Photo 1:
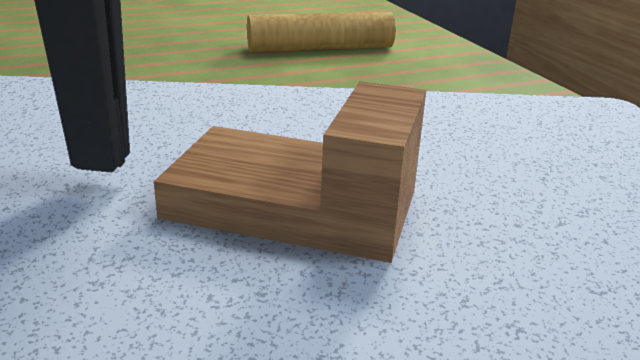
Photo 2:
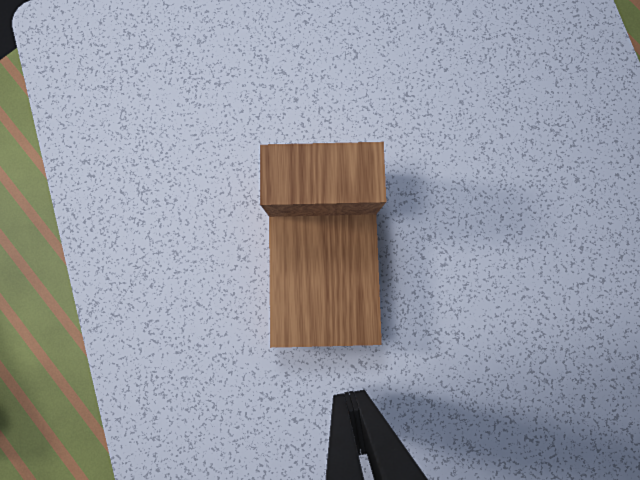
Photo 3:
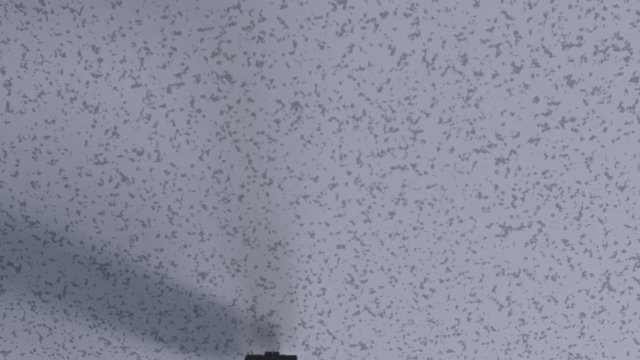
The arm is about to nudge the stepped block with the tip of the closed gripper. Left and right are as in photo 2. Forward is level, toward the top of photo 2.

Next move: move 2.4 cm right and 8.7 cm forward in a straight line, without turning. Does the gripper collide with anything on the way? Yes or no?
Yes
